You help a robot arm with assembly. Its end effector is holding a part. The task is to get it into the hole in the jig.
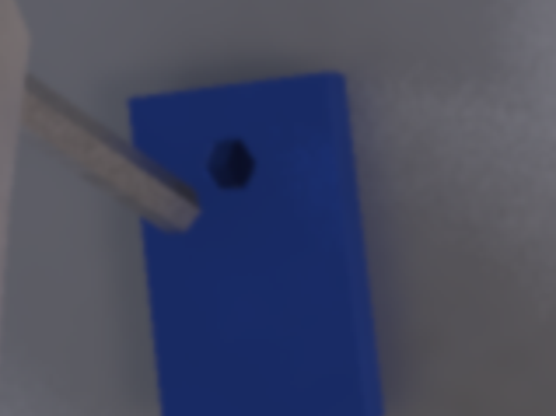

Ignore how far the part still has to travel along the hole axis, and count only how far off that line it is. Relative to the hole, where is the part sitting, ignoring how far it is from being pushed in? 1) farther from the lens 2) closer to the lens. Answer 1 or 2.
1

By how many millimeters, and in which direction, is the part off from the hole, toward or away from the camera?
7 mm away from the camera

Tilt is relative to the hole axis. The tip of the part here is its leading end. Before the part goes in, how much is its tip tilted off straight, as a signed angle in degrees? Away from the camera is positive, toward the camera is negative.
-12°

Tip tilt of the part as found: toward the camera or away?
As found, the tip is tilted 12° toward the camera.

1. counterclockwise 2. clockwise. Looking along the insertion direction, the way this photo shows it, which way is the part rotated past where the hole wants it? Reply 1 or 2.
2

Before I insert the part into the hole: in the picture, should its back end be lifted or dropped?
Dropped

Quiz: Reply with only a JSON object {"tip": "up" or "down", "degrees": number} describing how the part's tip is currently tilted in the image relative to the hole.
{"tip": "down", "degrees": 31}

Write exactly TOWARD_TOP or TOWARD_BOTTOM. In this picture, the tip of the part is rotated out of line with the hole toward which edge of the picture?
TOWARD_BOTTOM

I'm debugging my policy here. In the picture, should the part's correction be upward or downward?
Upward

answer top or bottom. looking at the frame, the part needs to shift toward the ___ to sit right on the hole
top
